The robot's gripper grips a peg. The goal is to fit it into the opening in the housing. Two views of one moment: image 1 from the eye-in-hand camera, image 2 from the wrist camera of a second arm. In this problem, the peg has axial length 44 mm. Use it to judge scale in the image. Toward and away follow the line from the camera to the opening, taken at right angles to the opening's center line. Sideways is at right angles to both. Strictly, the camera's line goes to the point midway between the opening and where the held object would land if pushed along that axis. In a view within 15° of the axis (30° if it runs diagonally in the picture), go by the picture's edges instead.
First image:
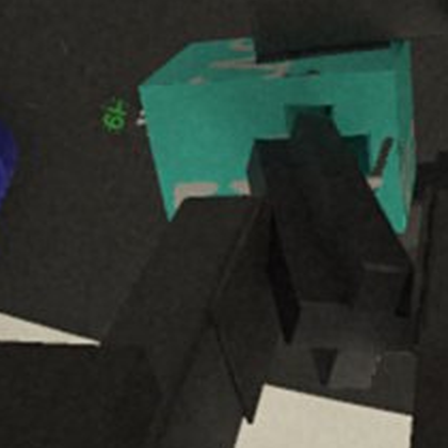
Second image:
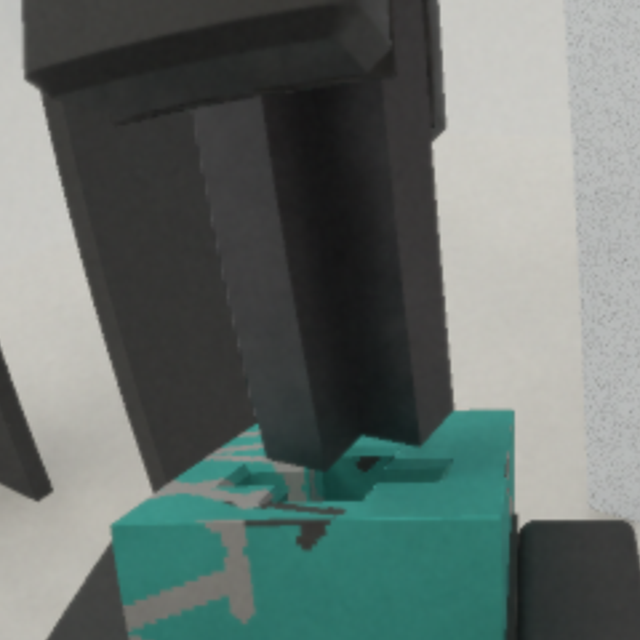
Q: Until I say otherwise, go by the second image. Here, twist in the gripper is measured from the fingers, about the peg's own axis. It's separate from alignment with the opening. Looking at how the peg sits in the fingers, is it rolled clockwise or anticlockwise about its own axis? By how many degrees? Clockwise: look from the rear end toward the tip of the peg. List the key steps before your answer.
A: Across its tip, its midline runs from [278, 403] to [433, 431]
Square in the fingers, that would run from [264, 422] to [443, 411]
So it's rolled about 23° clockwise
=> 23° clockwise
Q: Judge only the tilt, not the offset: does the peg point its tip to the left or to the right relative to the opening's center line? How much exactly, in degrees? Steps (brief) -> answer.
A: Tip at [351, 416]
20 mm back along its center line: [316, 189]
If it were straight, that would be at [344, 178]
The difference has a component of 26.9 px to the left
At about 12.97 px/mm, that's 26.9 / 12.97 = 2.1 mm
Its rear end leans asin(2.1 / 20) = 6° that way, so its tip points to the right
=> 6° right
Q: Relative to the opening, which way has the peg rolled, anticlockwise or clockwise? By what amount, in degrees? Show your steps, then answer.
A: Across its tip, its midline runs from [278, 403] to [433, 431]
Matched to the opening, that would run from [264, 422] to [443, 412]
So it's rolled about 23° clockwise
=> 23° clockwise
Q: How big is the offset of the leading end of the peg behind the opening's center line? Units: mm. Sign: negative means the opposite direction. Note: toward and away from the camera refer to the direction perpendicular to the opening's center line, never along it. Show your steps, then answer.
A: The second image: tip at [351, 416], opening at [336, 471]
The first image: tip at [300, 162], opening at [315, 157]
Let g be the gap along the axis, d the offset away from the second image's camera, and s the offset to the right in the second image
s ≈ 1.5 mm
In the second image it looks 4.5 mm out along the axis: 0.97 g + 0.23 d = 4.5
In the first image it looks -1.9 mm across the axis (right is positive): -0.74 d - 0.67 s = -1.9
Solving: g = 4.4 mm, d = 1.2 mm
=> 1.2
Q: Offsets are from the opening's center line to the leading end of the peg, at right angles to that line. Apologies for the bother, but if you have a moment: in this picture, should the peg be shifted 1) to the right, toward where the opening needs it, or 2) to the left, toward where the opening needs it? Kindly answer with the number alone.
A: 2
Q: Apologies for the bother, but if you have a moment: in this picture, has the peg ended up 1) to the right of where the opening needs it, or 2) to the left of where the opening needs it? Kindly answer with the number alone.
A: 1
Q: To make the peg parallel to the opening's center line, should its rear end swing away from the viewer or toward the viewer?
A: Away
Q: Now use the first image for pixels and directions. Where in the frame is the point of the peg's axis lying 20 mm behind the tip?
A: [323, 224]
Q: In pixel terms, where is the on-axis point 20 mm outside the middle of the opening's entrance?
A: [287, 218]
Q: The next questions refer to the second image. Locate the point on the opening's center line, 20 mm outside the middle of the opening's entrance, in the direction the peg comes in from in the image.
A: [326, 231]
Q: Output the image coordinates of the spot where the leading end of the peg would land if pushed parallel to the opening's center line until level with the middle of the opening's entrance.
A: [354, 466]
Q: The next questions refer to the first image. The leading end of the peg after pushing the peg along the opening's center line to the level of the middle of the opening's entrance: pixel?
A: [305, 150]
